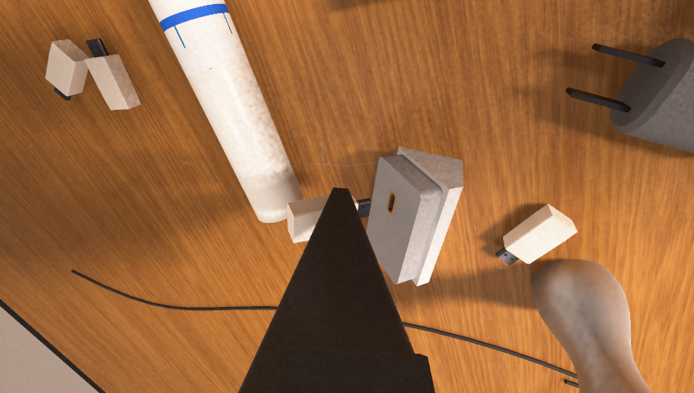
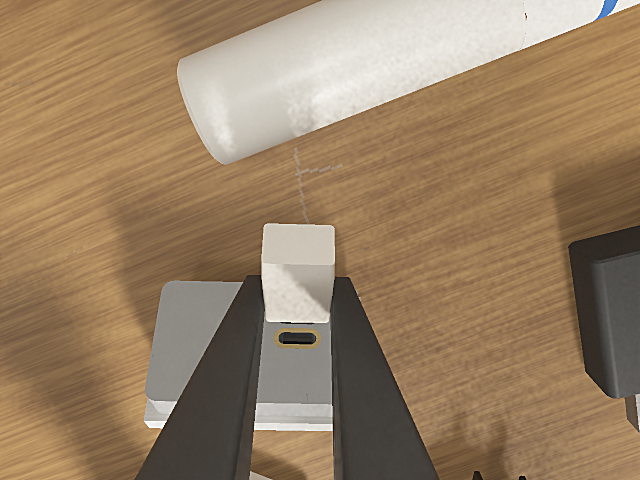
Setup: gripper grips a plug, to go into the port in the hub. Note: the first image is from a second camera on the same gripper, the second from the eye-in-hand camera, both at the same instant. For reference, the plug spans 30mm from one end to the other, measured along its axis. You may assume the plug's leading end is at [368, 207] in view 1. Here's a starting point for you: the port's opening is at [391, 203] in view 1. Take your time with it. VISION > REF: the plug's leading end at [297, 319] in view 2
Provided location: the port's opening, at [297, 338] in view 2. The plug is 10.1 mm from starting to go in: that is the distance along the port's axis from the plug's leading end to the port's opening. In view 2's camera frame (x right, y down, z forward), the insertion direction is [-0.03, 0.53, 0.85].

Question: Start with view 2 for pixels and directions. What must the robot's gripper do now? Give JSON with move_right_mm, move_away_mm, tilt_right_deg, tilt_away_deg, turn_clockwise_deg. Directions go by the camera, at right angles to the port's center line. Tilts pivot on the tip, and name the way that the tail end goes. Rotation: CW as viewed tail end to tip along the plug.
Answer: {"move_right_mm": -0.1, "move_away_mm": -0.2, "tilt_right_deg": 0, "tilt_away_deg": 0, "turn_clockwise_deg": 0}
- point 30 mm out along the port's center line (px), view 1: [319, 217]
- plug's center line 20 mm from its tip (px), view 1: [319, 217]
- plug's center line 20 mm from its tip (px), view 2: [298, 273]
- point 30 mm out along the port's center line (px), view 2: [297, 274]
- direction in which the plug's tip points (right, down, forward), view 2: [-0.04, 0.52, 0.85]
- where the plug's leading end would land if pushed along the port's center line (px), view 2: [297, 337]
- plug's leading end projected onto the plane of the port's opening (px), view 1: [391, 202]
